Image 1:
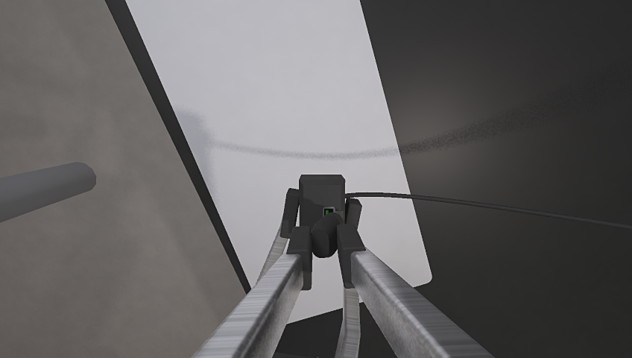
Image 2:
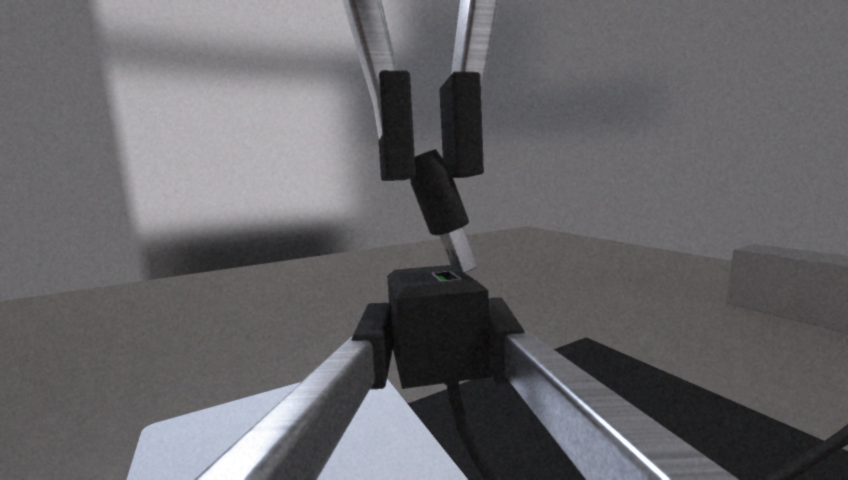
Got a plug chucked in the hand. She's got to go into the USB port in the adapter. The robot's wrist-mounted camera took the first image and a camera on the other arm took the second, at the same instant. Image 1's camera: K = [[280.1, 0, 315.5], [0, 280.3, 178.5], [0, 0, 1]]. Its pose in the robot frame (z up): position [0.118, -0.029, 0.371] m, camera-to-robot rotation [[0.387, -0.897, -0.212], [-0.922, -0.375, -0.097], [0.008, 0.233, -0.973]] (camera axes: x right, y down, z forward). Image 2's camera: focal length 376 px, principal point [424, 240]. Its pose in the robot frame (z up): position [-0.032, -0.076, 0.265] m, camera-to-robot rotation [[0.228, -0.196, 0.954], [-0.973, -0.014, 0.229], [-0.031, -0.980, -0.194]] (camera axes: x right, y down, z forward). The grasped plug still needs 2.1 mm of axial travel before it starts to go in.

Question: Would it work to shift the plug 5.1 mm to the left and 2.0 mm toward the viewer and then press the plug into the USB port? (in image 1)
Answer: Not yet. Tilt the plug's tail end 17° to the right and 5° away from the viewer, pivoting on its tip. Twist it 3° clockwise, as seen from its tail end. Then make that move, and push it straight in.
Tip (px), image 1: [339, 222]
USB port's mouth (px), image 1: [328, 219]
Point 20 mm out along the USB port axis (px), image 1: [330, 232]
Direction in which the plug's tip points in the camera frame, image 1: [0.31, -0.10, 0.94]
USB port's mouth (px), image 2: [445, 276]
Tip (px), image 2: [464, 267]
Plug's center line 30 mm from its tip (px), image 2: [426, 169]
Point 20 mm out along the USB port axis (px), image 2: [442, 206]
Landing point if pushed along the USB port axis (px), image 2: [464, 274]
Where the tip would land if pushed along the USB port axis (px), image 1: [339, 221]

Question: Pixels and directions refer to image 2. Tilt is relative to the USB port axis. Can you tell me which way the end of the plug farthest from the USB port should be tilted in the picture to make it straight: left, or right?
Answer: Right

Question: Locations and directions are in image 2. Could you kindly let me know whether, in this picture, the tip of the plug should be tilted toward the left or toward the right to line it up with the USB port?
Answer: The tip should be tilted toward the left.

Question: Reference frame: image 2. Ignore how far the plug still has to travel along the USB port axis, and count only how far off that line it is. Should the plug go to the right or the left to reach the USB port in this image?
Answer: The left

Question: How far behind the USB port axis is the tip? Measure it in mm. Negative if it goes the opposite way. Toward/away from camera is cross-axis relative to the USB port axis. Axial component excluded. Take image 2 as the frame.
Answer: 0.4

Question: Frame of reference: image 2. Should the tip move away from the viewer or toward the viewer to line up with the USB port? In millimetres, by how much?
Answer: Toward, 0.4 mm
